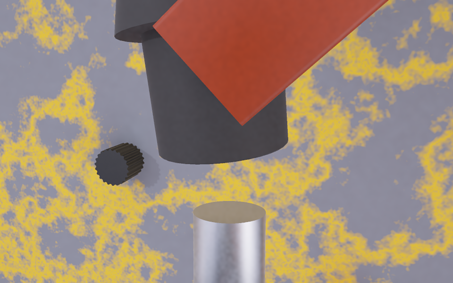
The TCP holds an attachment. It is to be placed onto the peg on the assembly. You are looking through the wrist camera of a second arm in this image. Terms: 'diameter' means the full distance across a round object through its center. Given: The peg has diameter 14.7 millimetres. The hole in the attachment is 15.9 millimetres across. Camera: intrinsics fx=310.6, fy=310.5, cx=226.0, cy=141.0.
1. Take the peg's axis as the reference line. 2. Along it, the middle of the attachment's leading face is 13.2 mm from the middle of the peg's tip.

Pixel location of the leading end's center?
x=223, y=145
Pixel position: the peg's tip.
x=229, y=210
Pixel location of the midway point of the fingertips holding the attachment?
x=211, y=74
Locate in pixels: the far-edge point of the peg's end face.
x=229, y=200
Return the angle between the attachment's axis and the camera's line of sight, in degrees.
77
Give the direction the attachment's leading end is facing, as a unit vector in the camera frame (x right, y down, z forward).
[0.10, 0.97, 0.22]
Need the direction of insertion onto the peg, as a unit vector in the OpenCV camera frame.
[0.00, 1.00, 0.09]
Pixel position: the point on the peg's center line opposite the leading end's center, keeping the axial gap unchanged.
x=229, y=146
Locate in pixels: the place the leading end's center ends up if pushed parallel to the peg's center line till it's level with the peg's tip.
x=223, y=208
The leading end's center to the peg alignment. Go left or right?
Right
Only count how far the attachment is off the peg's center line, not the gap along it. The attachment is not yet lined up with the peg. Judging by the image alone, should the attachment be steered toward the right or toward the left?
Toward the right
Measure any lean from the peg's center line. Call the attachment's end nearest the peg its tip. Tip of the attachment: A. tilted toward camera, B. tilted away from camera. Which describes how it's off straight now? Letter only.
B
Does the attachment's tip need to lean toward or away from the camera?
It needs to lean toward the camera.
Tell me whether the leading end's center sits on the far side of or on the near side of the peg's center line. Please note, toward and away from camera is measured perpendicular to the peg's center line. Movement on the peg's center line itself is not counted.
Far side
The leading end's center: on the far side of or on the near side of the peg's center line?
Far side
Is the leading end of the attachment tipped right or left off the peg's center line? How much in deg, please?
6° right
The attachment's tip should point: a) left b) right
a
